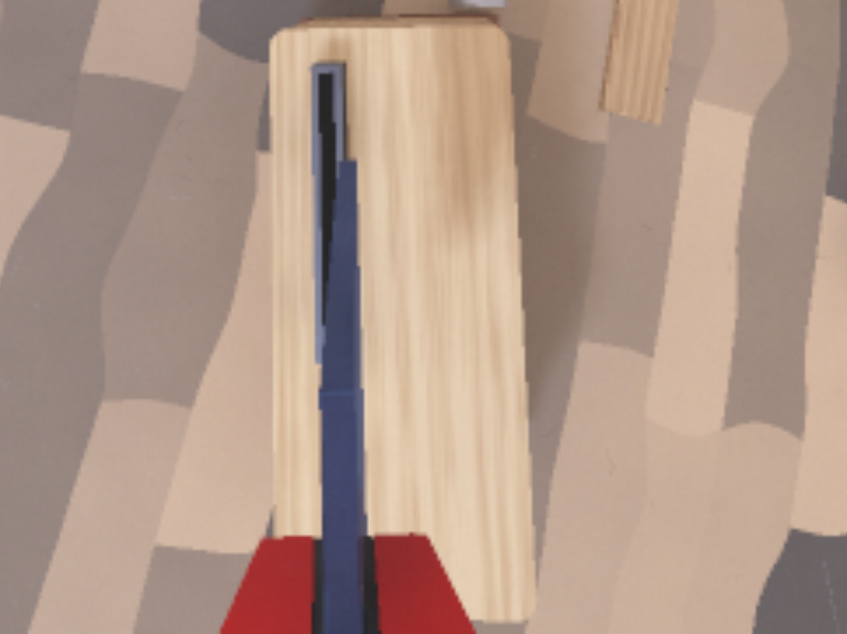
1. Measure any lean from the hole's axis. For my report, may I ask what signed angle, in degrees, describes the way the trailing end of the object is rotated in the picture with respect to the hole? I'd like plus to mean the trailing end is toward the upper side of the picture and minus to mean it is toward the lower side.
-2.4°
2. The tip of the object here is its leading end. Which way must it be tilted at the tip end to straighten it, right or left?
right
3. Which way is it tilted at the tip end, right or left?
left
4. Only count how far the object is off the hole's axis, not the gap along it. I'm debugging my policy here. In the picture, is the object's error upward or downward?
Downward
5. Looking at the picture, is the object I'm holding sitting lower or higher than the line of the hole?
lower
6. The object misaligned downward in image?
Yes
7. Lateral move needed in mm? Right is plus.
-7.8 mm
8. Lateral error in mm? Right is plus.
7.8 mm
